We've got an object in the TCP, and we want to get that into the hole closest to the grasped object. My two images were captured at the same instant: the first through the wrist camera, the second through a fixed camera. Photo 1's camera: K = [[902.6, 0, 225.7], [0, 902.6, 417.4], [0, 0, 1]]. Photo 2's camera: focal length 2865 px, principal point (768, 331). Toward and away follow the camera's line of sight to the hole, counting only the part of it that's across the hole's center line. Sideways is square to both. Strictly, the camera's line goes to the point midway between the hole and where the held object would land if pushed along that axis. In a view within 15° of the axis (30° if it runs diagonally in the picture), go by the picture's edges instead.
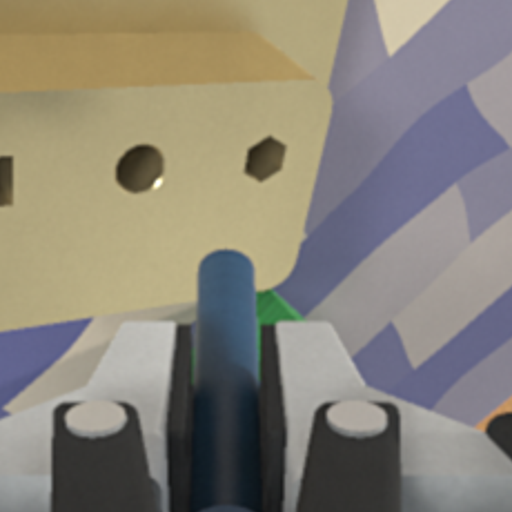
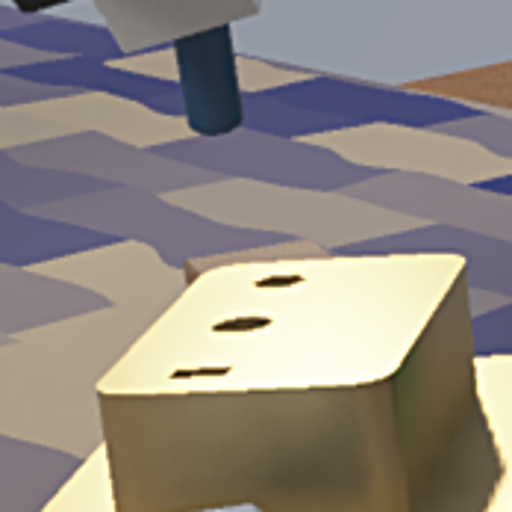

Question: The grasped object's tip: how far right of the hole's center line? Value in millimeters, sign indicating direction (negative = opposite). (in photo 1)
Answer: 0

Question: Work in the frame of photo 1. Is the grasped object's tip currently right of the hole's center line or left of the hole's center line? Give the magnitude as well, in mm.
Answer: 0 mm
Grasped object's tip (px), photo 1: (226, 272)
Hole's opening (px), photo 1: (140, 170)
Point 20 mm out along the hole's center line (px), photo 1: (202, 244)
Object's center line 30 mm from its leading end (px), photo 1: (226, 460)
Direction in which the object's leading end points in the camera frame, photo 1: [0.00, -0.73, 0.68]
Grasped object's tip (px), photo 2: (215, 118)
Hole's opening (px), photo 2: (242, 324)
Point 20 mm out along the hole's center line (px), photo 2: (222, 169)
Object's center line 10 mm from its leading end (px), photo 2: (204, 53)
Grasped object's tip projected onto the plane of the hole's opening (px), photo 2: (241, 324)
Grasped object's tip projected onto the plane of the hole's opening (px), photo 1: (140, 169)
